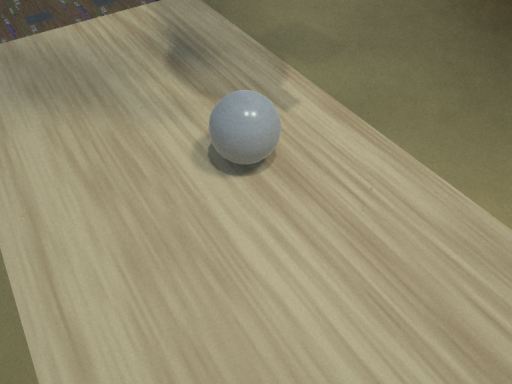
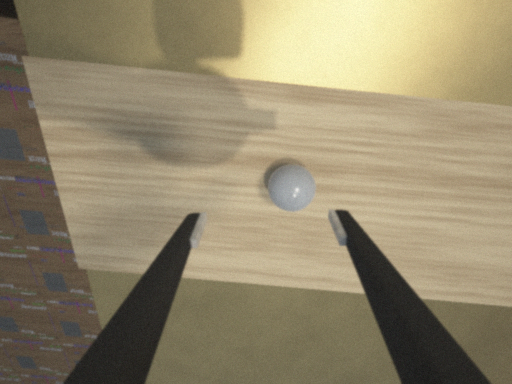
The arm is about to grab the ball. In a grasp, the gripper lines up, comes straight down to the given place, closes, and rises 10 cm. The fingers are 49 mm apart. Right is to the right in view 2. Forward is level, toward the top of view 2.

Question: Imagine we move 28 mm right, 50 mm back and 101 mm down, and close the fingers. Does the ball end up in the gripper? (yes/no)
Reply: no
